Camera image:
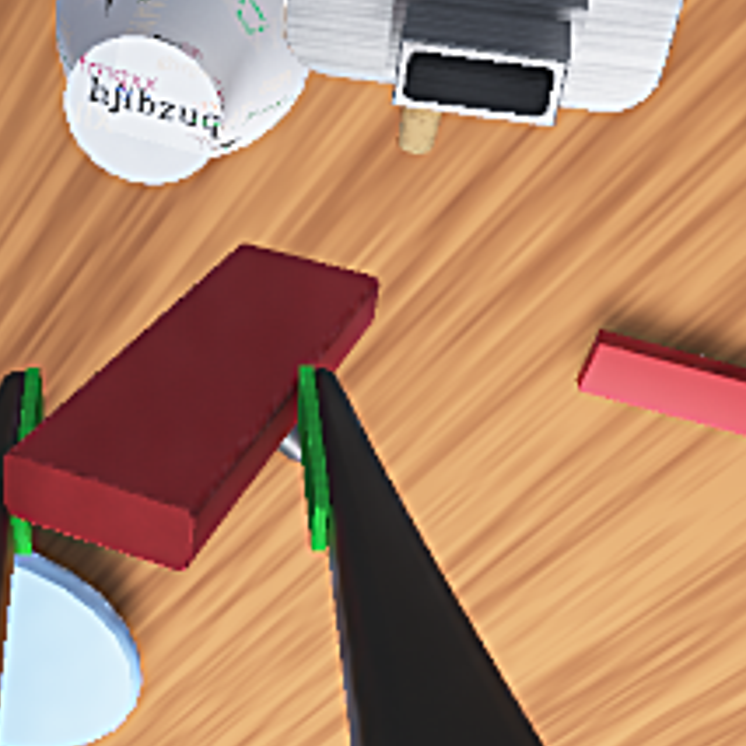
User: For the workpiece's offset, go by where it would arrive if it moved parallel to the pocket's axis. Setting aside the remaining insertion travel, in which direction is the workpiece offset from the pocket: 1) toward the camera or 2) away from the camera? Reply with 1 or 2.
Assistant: 2

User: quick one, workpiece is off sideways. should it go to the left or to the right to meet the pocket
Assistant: to the right

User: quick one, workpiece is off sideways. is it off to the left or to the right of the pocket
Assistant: to the left

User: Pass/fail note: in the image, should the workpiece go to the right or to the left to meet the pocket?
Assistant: To the right

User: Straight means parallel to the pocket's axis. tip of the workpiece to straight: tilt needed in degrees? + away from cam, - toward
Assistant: -15°

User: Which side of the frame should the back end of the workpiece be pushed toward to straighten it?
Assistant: Right

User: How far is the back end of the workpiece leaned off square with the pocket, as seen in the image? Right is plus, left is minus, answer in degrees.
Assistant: -12°
